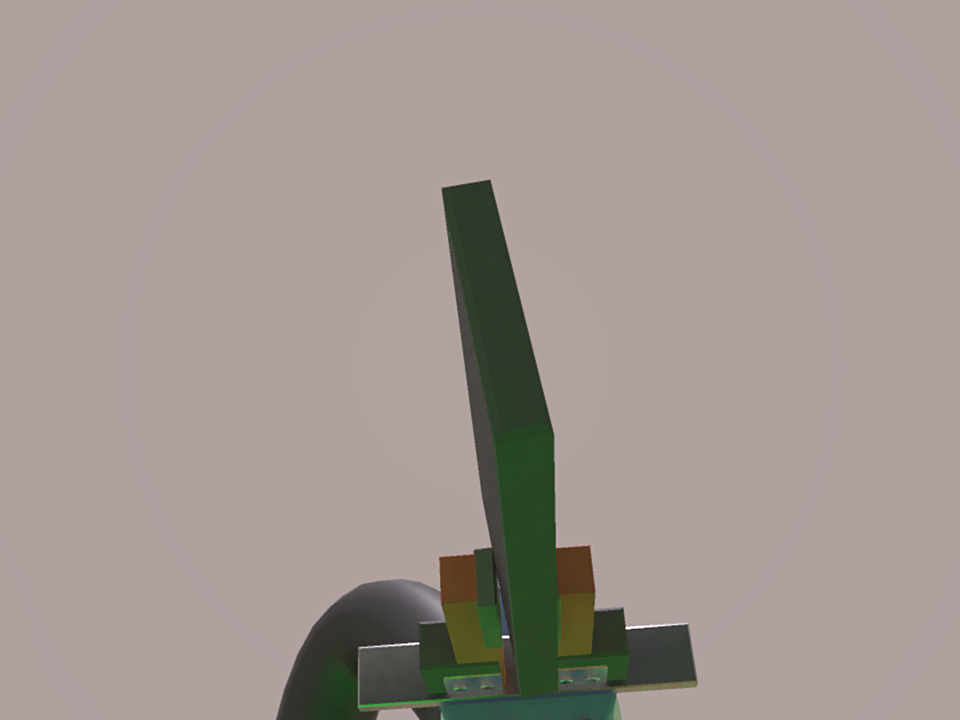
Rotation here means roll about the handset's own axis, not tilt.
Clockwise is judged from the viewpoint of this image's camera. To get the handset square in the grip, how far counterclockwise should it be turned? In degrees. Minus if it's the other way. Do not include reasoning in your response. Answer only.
-7

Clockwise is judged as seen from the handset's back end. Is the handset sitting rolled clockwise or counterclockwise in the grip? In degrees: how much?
7° clockwise

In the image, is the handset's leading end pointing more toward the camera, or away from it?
toward
